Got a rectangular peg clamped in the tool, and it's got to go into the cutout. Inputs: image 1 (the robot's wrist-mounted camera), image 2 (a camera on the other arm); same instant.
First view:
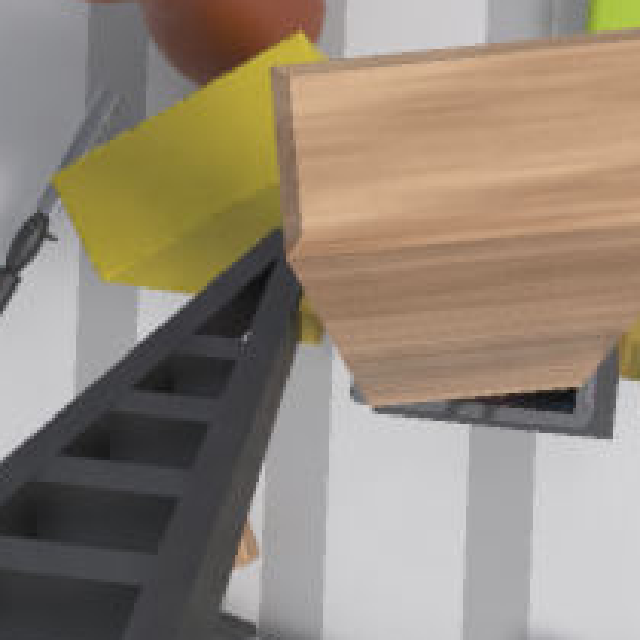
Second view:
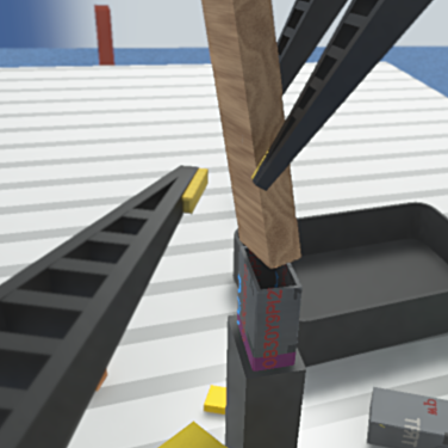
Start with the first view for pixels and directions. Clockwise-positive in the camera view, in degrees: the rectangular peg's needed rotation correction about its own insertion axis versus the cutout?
12°
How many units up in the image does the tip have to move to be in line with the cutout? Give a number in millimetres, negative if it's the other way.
-0.2
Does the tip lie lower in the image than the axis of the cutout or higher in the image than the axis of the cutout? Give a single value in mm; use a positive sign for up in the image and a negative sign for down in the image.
0.2
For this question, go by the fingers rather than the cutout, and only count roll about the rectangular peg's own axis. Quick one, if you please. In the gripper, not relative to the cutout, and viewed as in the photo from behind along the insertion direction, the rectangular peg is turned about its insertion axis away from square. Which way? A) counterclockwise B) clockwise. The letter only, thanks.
A
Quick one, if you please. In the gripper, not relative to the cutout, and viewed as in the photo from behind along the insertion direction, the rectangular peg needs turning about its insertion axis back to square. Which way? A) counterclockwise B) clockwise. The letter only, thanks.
B
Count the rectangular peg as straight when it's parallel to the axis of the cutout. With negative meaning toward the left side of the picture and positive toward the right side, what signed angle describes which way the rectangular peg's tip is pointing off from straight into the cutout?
-7°
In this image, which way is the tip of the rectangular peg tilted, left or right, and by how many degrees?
Left, 7 degrees
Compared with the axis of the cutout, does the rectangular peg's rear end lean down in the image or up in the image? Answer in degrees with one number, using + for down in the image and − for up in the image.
-8
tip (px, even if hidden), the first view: [470, 349]
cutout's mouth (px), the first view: [472, 351]
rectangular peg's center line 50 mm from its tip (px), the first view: [478, 269]
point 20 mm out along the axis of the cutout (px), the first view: [454, 351]
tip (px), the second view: [269, 251]
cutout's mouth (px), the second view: [269, 265]
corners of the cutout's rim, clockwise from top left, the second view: [243, 247], [277, 244], [297, 285], [260, 289]
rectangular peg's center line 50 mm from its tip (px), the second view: [250, 116]
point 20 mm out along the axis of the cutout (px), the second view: [272, 218]
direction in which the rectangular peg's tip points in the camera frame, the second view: [0.10, 0.89, 0.44]
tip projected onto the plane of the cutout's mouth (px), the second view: [268, 265]
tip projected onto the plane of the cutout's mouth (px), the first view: [475, 349]
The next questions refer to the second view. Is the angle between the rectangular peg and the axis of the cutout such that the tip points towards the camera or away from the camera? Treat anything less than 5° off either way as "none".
none
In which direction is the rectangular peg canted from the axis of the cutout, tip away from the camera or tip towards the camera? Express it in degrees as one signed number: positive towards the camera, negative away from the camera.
4
